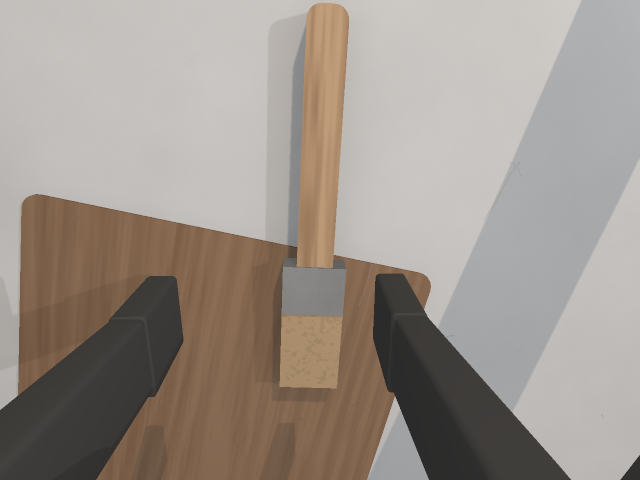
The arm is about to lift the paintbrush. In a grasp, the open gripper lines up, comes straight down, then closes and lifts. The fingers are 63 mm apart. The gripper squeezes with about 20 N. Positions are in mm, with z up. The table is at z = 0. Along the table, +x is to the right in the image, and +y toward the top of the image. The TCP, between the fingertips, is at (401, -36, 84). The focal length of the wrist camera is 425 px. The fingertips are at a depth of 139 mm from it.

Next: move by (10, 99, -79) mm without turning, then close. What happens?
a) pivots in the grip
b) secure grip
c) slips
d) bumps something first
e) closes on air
b
